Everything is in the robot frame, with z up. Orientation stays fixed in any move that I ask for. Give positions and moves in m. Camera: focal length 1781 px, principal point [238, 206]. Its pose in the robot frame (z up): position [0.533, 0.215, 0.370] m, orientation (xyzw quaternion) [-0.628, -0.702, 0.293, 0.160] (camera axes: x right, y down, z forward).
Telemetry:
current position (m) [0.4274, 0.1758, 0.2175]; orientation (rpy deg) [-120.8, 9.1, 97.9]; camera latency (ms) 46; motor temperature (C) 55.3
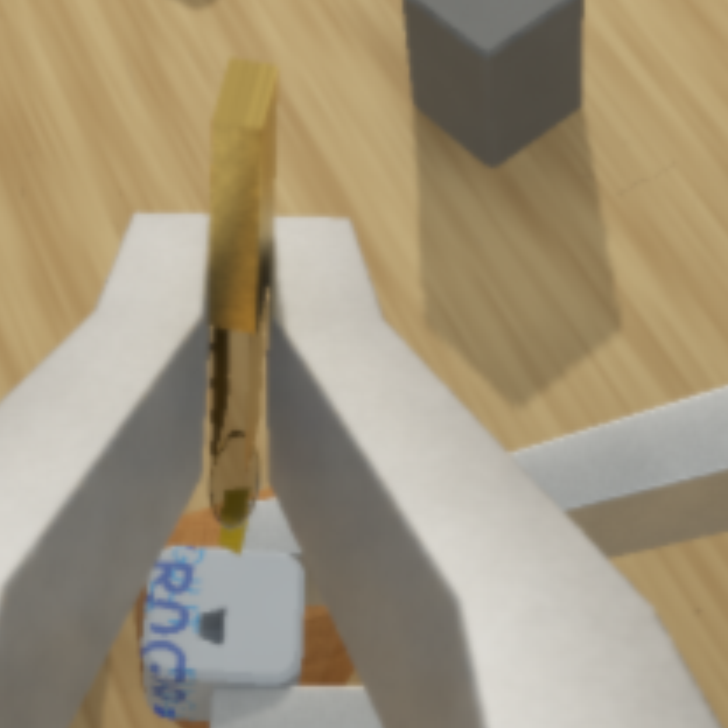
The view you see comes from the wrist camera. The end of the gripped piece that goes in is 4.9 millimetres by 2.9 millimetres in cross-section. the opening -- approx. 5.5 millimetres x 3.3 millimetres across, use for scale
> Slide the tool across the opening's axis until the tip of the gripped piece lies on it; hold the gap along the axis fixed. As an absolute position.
[0.4312, 0.1737, 0.2178]

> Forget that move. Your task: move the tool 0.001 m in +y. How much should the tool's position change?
[0.0000, 0.0010, 0.0000]
